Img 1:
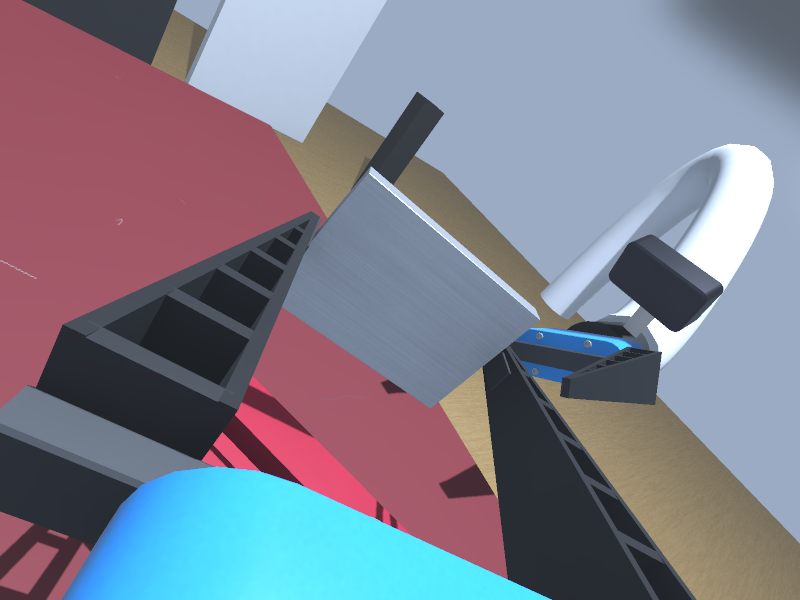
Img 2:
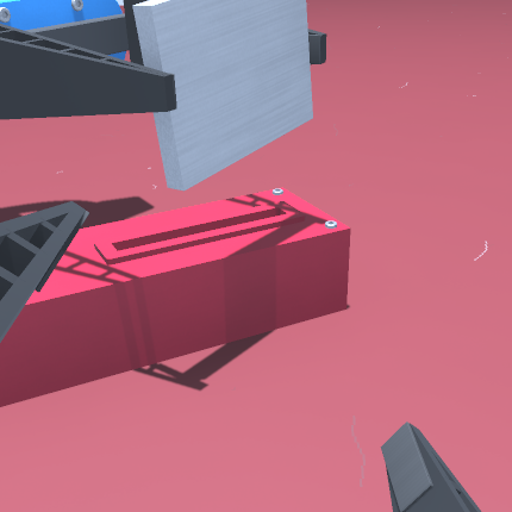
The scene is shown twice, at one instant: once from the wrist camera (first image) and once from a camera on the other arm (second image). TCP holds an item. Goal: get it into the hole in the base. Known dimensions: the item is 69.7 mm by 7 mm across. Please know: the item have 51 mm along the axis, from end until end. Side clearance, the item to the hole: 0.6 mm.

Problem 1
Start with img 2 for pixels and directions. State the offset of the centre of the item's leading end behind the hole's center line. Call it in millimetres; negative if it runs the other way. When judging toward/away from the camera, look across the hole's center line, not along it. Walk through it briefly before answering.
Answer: Img 2: leading end at (246, 150), hole at (202, 227)
Img 1: leading end at (355, 350), hole at (272, 467)
Let g be the gap along the axis, d the offset away from img 2's camera, and s the offset to the right in img 2
s ≈ 17.3 mm
In img 2 it looks 24.4 mm out along the axis: 0.93 g + 0.38 d - 0.01 s = 24.4
In img 1 it looks 44.2 mm out along the axis: 0.67 g - 0.65 d + 0.37 s = 44.2
Solving: g = 35.3 mm, d = -21.8 mm
So: -21.8
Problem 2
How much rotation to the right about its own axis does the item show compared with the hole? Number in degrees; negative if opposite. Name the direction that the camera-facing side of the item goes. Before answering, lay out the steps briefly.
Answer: Across its leading end, its midline runs from (238, 149) to (254, 151)
Matched to the hole, that would run from (241, 147) to (250, 153)
So it's rolled about 26° to the right
So: 26
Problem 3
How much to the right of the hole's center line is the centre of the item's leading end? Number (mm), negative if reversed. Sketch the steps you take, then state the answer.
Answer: Leading end at (246, 150), hole at (202, 227)
Gap along the axis ≈ 35.4 mm
Pushed straight in, it lands at (249, 248)
Its miss has a component of 46.1 px to the right
Scale that way ≈ 2.67 px/mm
Offset = 46.1 / 2.67 = 17.3 mm
So: 17.3
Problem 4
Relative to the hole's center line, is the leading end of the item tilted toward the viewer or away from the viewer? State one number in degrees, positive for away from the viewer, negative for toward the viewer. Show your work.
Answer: Leading end at (246, 150)
30 mm back along its center line: (234, 55)
If it were straight, that would be at (242, 53)
The difference has a component of 0.8 px toward the viewer
At about 0.57 px/mm, that's 0.8 / 0.57 = 1.4 mm
Its top leans asin(1.4 / 30) = 3° that way, so its leading end points away from the viewer
So: 3
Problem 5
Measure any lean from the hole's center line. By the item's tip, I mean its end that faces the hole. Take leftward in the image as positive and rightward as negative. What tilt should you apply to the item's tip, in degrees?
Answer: 5°
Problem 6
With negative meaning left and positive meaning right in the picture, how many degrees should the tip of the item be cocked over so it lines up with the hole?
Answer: -5°
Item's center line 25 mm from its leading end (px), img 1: (403, 303)
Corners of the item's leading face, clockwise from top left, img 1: (271, 285), (429, 395), (430, 408), (265, 296)
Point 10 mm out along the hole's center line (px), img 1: (287, 449)
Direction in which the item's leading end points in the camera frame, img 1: [-0.66, 0.65, 0.39]
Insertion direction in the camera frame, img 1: [-0.59, 0.71, 0.39]
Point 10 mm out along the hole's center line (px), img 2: (200, 203)
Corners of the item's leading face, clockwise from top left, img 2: (167, 188), (297, 116), (313, 118), (184, 191)
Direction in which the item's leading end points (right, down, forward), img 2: [0.12, 0.81, 0.58]
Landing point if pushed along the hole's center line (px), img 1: (303, 414)
